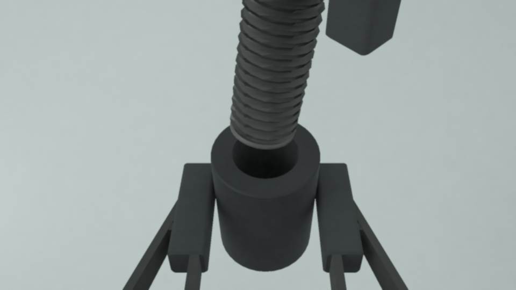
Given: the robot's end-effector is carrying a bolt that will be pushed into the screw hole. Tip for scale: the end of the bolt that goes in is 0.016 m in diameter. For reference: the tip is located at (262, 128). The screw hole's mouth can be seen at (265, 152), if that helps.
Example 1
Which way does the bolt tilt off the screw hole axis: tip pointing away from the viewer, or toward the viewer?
toward
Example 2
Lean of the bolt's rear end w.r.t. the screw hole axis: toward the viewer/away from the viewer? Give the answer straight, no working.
away
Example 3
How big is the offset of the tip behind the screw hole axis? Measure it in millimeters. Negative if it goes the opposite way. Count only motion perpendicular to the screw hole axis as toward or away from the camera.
-1
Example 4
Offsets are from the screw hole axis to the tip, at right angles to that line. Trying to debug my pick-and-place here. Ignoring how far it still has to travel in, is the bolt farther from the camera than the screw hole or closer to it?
Closer
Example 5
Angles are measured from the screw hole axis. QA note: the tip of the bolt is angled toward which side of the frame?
Left
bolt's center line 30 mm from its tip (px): (282, 8)
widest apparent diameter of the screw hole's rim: 67 px
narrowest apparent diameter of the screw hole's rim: 50 px
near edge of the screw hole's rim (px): (265, 178)
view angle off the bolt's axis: 51°
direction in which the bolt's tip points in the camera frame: [-0.13, 0.74, 0.66]
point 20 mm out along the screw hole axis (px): (265, 92)
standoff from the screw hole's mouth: 9 mm
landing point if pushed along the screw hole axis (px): (262, 154)
